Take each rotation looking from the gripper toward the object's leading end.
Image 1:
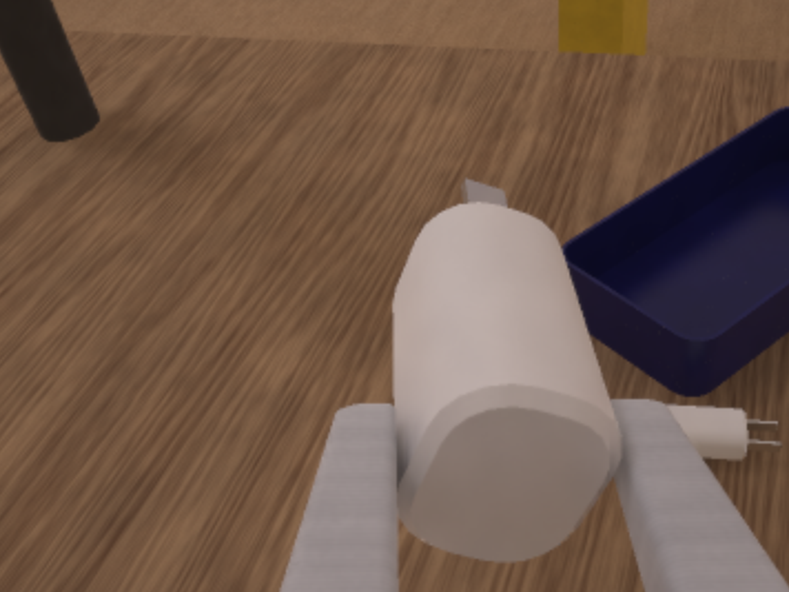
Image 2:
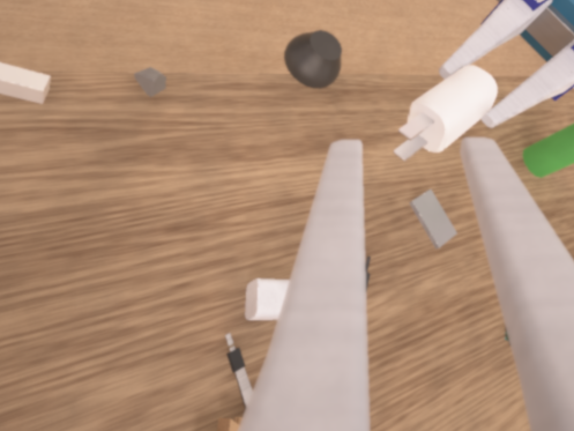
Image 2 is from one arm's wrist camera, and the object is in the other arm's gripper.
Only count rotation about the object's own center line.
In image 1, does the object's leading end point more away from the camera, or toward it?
away

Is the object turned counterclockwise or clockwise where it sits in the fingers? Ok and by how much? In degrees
clockwise, 20 deg

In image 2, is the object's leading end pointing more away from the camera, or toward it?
toward
